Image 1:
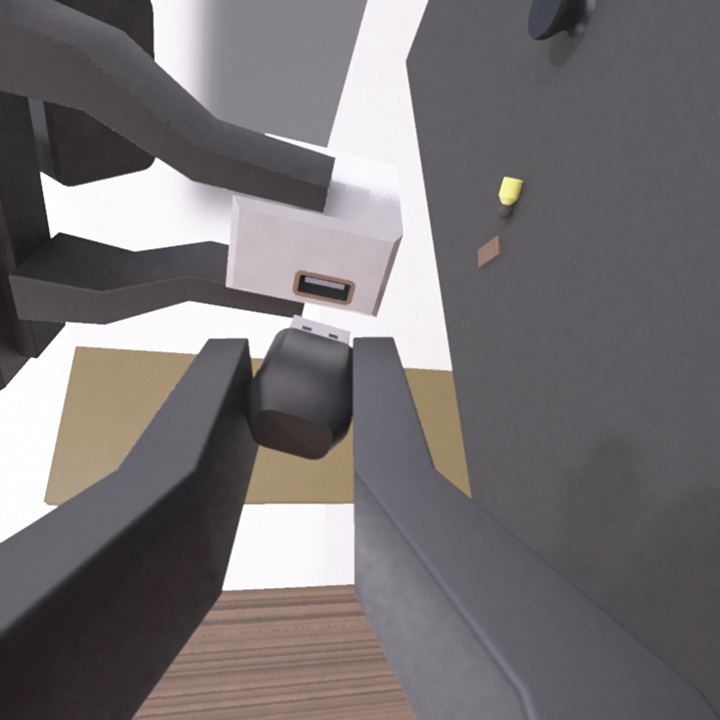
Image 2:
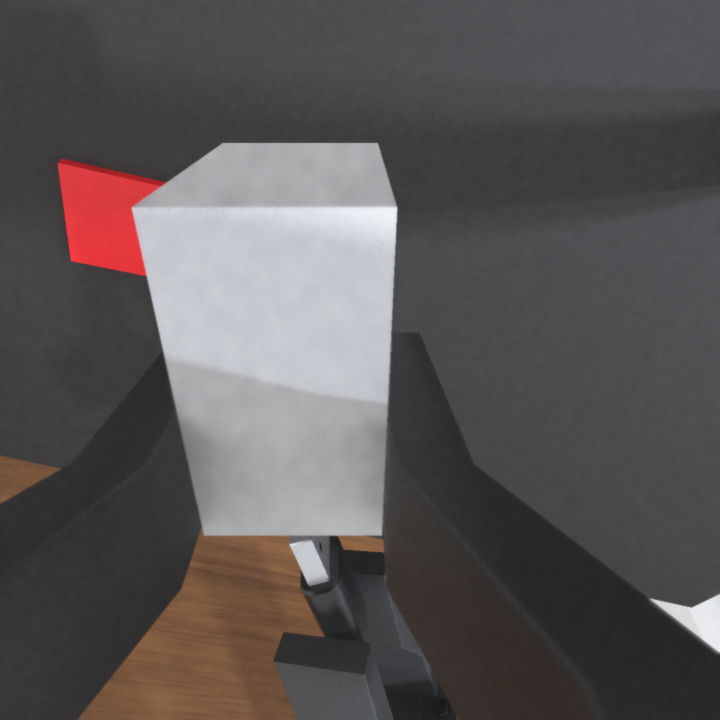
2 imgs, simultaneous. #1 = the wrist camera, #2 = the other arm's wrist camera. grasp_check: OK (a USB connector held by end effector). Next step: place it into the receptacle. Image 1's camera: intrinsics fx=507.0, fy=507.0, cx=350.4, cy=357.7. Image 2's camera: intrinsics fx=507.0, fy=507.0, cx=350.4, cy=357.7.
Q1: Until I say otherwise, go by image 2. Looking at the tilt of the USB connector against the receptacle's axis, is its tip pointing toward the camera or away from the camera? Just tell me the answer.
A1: Away
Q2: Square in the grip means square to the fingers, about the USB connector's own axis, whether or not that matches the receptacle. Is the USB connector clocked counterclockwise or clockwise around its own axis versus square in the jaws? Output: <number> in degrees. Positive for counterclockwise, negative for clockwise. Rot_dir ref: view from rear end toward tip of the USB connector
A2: -17
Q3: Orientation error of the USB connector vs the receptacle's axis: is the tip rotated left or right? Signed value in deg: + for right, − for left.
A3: -15
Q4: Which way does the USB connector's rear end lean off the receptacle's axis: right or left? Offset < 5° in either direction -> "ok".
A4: Right
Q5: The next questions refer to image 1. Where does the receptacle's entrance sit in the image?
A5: [323, 288]
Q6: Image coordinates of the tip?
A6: [319, 332]
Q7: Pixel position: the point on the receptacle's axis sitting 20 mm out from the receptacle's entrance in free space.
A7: [317, 338]
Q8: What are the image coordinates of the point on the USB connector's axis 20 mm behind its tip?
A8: [308, 373]
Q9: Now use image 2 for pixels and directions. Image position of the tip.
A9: [301, 519]
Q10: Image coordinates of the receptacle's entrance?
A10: [276, 434]
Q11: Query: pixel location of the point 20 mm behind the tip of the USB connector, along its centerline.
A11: [331, 585]
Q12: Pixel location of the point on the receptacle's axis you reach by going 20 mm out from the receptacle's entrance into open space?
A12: [283, 512]
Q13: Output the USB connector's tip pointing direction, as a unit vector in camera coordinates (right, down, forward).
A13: [-0.28, -0.86, -0.43]
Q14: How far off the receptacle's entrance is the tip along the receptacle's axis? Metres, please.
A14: 0.0222 m
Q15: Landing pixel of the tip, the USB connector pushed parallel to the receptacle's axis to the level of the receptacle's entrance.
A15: [295, 433]
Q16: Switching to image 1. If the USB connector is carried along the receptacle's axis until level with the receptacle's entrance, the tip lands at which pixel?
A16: [327, 276]
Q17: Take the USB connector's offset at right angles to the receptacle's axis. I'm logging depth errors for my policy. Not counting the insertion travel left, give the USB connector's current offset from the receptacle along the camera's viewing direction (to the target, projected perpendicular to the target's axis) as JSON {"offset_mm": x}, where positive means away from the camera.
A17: {"offset_mm": -3.3}
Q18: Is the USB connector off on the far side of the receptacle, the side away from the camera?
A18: No
